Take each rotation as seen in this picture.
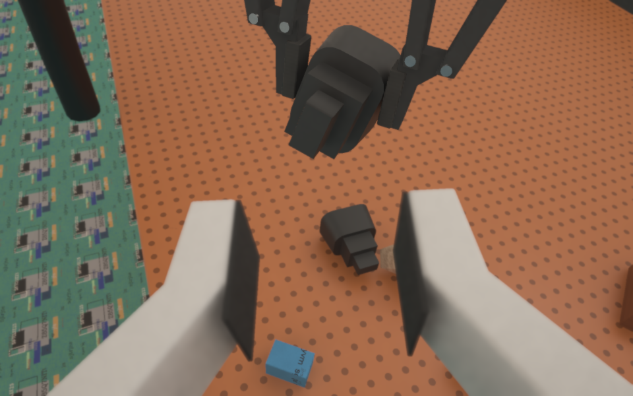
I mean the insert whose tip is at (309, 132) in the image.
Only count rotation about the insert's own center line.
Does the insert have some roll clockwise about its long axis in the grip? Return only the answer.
Yes
